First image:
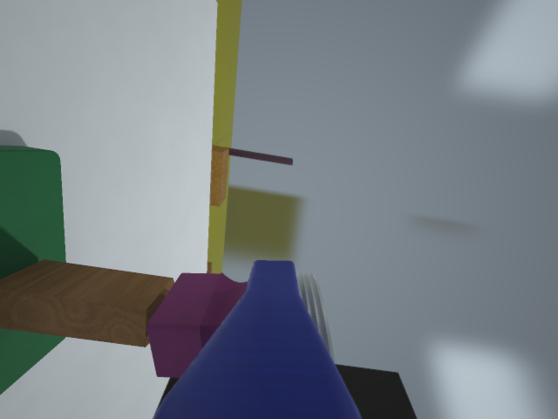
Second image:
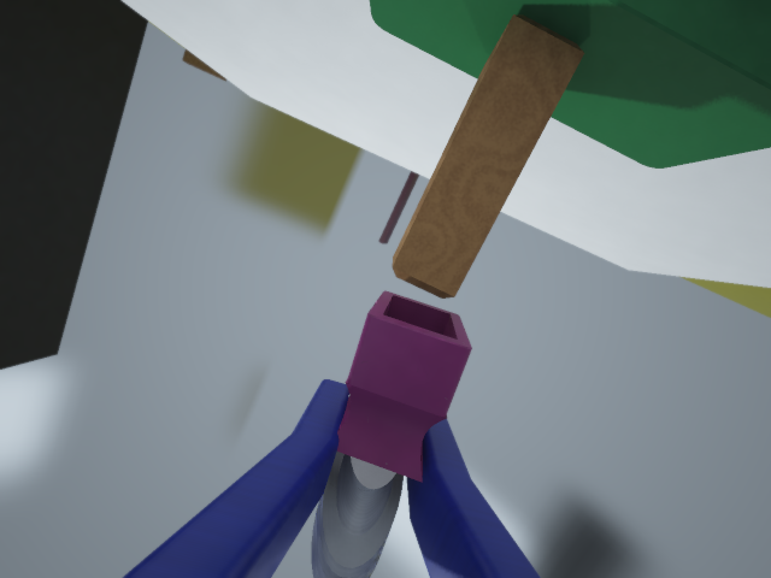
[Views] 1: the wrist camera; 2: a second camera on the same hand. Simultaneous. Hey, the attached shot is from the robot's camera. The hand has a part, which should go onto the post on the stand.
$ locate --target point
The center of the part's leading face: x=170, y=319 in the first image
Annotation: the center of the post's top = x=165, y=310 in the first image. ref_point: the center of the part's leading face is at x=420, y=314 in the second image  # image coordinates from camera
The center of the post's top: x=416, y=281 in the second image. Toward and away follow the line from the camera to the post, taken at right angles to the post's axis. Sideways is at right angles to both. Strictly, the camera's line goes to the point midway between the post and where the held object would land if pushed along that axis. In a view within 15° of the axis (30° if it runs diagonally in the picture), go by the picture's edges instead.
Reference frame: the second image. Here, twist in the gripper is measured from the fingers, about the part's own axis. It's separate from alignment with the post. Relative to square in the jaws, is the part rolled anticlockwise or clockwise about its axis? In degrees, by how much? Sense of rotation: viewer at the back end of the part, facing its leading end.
7° anticlockwise
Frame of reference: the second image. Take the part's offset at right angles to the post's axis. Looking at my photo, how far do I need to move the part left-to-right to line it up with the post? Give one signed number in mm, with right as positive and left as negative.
-4.8 mm
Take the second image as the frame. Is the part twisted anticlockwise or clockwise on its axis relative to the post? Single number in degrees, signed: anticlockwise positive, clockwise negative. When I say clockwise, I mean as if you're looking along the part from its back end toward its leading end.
6
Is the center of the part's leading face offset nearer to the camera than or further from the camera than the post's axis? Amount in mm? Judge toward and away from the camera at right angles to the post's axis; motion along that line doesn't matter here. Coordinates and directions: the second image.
8.0 mm nearer
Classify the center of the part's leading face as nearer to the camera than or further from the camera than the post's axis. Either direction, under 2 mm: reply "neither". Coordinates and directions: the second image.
Nearer
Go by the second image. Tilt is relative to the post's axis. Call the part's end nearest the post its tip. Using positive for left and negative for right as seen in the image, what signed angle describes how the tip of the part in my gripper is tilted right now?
8°
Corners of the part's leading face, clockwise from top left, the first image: x=182, y=271, x=188, y=315, x=156, y=379, x=145, y=325
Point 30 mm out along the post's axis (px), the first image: x=237, y=320
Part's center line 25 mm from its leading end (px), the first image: x=237, y=320
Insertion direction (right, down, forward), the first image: [-0.99, -0.15, -0.04]
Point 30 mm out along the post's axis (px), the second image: x=370, y=373
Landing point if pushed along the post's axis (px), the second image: x=431, y=293
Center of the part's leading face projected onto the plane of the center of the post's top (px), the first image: x=154, y=317
